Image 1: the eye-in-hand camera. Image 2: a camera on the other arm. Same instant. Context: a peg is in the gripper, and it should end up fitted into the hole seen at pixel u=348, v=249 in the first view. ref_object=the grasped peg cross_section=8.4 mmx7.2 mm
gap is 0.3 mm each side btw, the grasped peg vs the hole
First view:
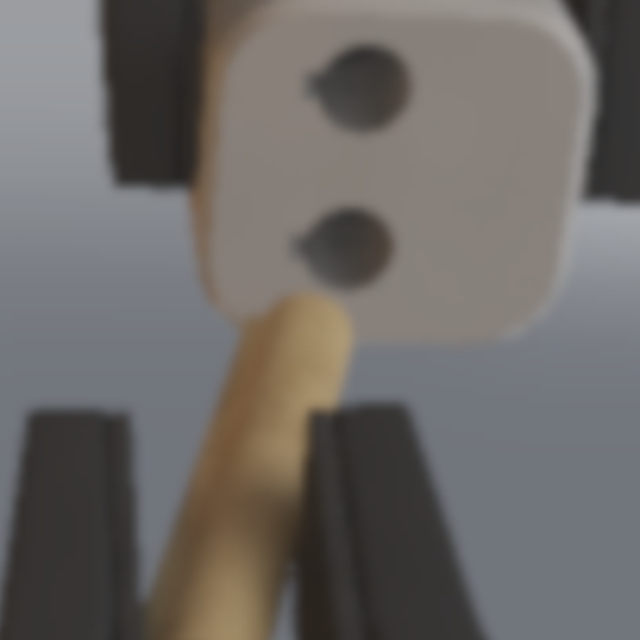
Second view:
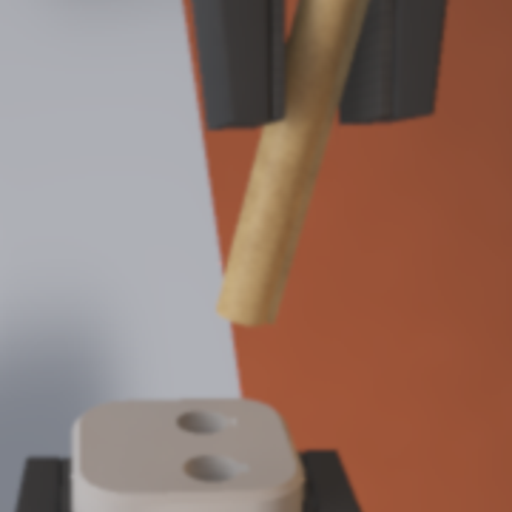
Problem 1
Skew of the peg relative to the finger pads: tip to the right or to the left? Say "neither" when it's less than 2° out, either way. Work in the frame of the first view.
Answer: right
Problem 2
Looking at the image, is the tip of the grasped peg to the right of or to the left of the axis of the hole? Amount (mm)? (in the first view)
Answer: 4.9 mm left
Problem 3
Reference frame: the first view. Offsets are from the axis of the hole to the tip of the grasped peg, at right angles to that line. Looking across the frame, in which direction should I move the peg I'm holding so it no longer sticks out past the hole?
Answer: To the right.
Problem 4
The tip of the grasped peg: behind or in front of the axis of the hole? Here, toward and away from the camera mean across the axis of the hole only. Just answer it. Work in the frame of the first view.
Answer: in front
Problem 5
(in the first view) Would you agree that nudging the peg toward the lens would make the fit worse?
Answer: Yes
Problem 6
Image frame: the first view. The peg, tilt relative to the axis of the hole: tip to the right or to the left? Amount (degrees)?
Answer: 13° right
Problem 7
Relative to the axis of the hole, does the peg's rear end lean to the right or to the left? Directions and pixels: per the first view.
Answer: left
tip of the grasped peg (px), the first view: (306, 334)
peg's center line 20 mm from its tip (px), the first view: (268, 459)
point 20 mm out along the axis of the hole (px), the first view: (377, 357)
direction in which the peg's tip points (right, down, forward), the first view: [0.21, -0.47, 0.85]
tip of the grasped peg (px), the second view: (240, 316)
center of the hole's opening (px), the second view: (202, 422)
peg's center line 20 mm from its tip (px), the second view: (279, 176)
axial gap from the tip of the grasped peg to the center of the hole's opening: 16.5 mm
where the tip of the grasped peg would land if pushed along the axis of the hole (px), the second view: (236, 421)
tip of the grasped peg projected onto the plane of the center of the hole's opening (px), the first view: (288, 247)
